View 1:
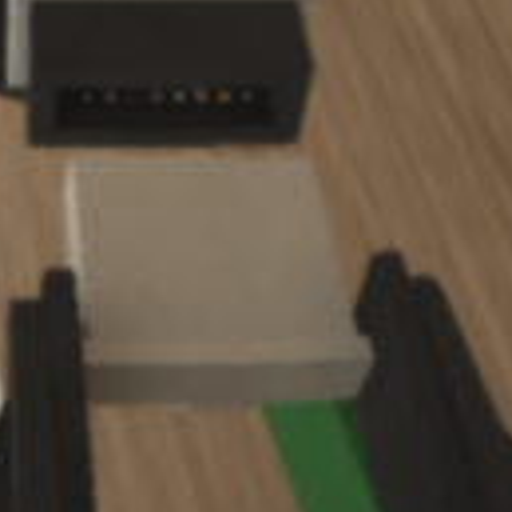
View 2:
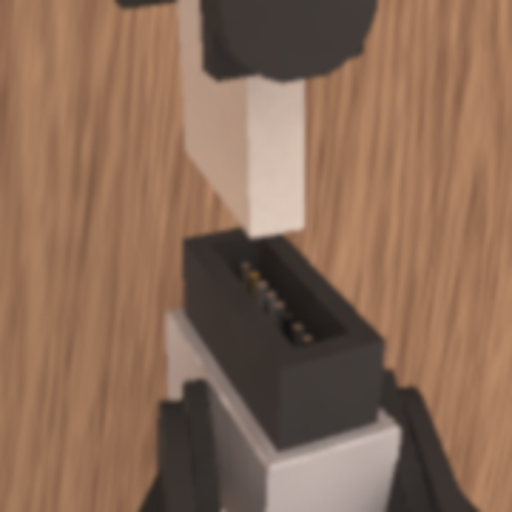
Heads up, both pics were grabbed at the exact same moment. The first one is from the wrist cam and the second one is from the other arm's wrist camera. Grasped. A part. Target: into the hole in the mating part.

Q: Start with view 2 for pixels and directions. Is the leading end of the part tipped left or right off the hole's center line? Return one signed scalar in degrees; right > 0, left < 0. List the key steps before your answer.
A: Leading end at (239, 188)
10 mm back along its center line: (236, 79)
If it were straight, that would be at (238, 80)
The difference has a component of 1.6 px left
At about 12.05 px/mm, that's 1.6 / 12.05 = 0.1 mm
Its tail end leans asin(0.1 / 10) = 1° that way, so its leading end points right
Answer: 1
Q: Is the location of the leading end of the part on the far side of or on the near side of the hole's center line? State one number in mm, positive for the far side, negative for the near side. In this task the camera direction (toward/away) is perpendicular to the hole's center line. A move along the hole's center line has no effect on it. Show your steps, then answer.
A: View 2: leading end at (239, 188), hole at (274, 285)
View 1: leading end at (187, 173), hole at (169, 109)
Let g be the gap along the axis, d the offset away from view 2's camera, and s the offset to the right in view 2
s ≈ -3.1 mm
In view 2 it looks 8.4 mm out along the axis: 0.85 g + 0.53 d + 0.01 s = 8.4
In view 1 it looks 0.7 mm across the axis (right is positive): 0.82 d - 0.57 s = 0.7
Solving: g = 10.7 mm, d = -1.3 mm
Answer: -1.3
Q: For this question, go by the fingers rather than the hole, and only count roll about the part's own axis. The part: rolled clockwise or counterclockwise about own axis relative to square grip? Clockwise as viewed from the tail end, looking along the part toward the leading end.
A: Clockwise
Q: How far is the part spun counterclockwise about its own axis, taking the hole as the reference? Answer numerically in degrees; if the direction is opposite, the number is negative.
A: -4
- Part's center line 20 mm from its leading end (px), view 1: (223, 379)
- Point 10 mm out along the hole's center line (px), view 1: (181, 194)
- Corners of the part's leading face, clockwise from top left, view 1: (71, 151), (308, 154), (295, 192), (63, 190)
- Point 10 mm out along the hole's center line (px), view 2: (275, 189)
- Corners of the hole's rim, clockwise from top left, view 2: (210, 244), (258, 233), (350, 333), (294, 348)
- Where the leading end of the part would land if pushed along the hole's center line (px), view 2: (240, 294)
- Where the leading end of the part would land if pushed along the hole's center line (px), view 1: (173, 80)
